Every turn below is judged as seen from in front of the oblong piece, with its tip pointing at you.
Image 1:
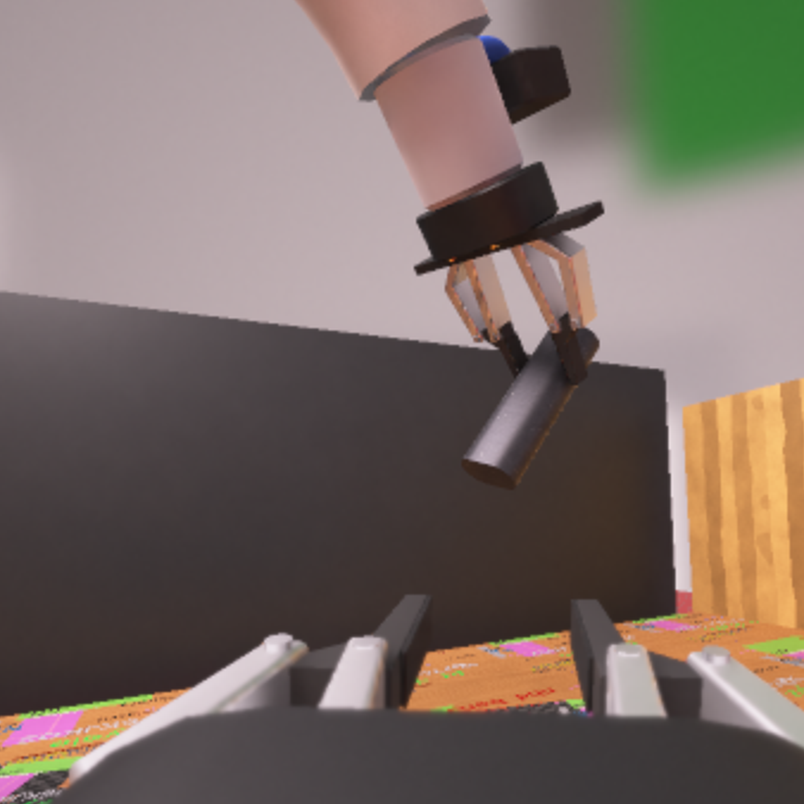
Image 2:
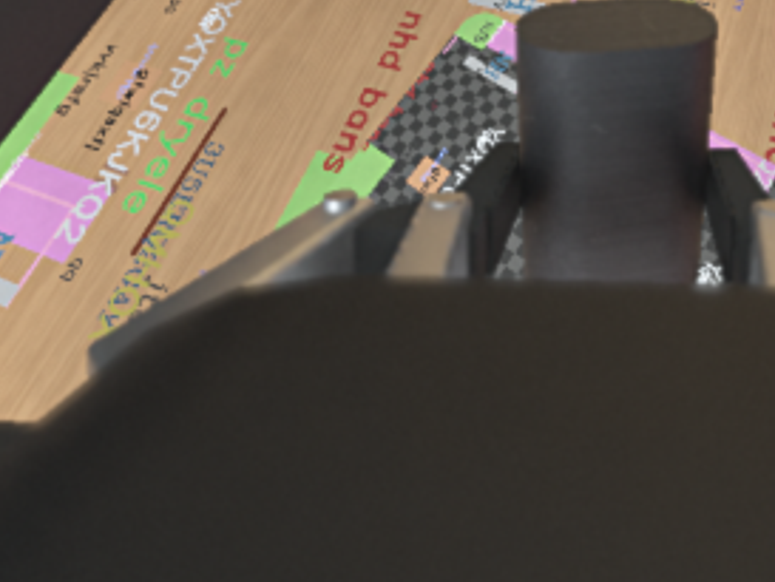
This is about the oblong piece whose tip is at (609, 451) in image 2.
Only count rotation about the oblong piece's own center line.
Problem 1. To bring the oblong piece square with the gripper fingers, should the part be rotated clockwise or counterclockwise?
counterclockwise
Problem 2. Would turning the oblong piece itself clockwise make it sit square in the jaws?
no
